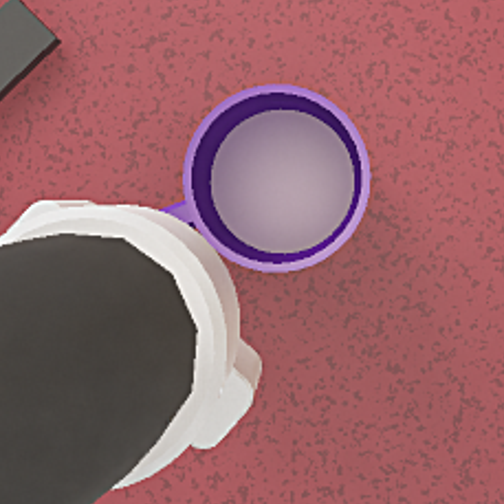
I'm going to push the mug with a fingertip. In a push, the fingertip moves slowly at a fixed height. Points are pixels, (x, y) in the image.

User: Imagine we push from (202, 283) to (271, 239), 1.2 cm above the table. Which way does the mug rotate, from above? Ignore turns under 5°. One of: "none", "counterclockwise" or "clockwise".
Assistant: counterclockwise
